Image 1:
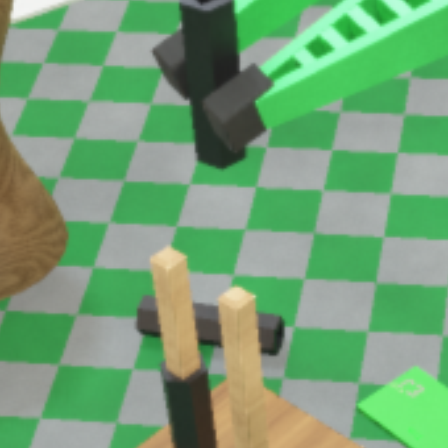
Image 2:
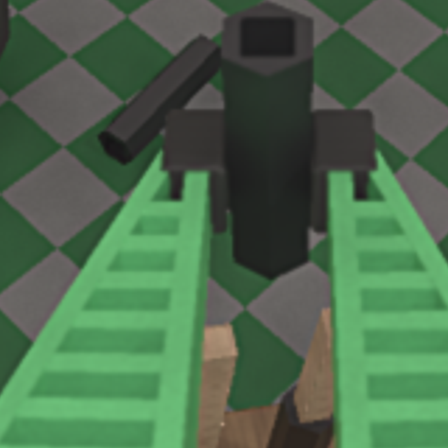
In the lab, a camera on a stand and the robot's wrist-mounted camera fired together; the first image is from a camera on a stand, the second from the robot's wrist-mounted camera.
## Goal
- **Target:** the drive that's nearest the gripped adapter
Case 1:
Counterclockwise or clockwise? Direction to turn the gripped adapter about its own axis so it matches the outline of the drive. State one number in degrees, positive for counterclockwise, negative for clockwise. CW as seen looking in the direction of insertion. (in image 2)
14

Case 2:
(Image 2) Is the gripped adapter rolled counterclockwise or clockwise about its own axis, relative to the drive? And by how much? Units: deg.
Clockwise, 14 deg

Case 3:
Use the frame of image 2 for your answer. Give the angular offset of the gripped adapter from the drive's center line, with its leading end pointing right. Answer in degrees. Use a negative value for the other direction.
8

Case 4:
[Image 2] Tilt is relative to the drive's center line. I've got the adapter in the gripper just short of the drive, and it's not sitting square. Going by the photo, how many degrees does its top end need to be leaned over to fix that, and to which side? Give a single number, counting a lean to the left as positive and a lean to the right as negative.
-8°

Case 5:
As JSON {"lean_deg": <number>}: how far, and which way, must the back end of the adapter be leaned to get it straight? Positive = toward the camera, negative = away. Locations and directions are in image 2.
{"lean_deg": 2}

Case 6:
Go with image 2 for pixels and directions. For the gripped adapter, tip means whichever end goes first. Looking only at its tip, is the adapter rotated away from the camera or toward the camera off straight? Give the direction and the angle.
Toward the camera, 2°

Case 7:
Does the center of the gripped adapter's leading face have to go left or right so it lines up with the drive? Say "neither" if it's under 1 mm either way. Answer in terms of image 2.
Left

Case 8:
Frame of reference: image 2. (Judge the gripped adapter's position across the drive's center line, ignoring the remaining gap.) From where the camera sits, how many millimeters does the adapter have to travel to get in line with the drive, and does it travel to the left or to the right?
6 mm, to the left

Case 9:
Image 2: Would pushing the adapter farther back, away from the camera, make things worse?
No

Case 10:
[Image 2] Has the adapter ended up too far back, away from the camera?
No
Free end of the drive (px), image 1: x=235, y=294
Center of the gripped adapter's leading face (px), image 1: x=221, y=150
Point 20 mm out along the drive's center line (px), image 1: x=228, y=226
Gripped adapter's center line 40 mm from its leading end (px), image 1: x=207, y=5
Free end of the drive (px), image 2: x=216, y=338
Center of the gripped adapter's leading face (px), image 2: x=271, y=245
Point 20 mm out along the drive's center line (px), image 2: x=227, y=281
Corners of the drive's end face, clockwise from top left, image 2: x=199, y=327, x=228, y=323, x=234, y=349, x=205, y=354
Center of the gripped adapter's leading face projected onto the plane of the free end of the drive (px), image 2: x=246, y=356
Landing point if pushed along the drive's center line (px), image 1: x=234, y=277

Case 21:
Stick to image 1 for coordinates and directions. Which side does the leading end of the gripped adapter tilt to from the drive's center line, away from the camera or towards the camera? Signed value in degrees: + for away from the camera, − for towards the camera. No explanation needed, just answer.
8

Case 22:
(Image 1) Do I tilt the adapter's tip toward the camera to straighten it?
Yes.
